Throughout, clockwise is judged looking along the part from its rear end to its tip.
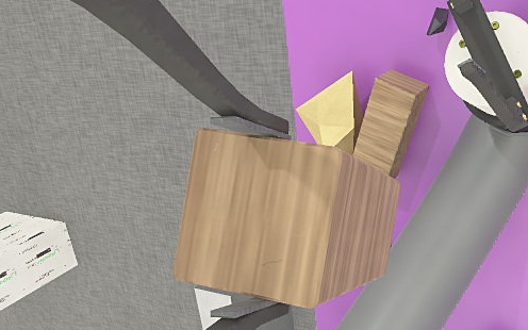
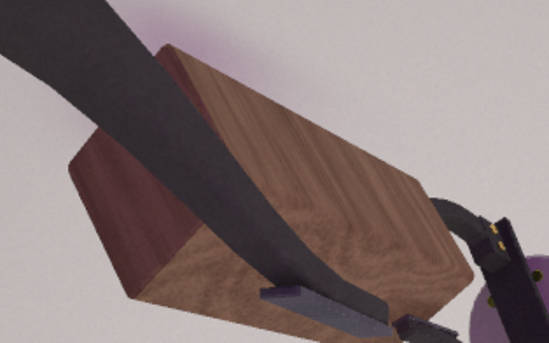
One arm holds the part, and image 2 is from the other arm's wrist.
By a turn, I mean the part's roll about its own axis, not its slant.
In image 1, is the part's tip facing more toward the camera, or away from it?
Away
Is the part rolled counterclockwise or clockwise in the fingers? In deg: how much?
Clockwise, 10 degrees
